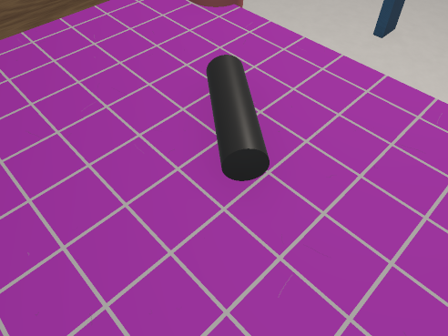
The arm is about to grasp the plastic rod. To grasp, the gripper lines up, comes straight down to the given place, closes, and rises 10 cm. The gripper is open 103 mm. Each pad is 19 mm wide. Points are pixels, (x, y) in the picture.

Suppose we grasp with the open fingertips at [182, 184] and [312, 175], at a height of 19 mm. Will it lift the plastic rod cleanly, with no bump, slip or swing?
No.
